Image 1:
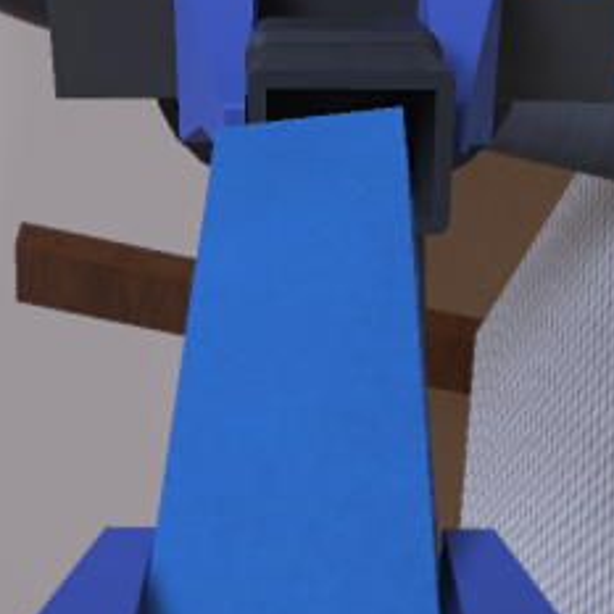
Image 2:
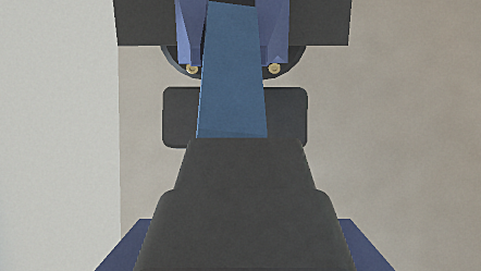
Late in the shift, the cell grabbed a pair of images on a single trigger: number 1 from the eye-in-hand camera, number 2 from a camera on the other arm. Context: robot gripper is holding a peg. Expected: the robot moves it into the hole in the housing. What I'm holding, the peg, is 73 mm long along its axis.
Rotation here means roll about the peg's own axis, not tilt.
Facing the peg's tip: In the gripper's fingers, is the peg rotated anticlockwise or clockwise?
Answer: clockwise
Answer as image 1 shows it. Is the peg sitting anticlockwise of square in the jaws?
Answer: yes
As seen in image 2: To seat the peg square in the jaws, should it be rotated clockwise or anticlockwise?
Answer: anticlockwise
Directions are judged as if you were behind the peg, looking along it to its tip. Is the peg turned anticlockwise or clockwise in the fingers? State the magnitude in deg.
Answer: 8 degrees anticlockwise
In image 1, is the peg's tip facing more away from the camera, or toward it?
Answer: away
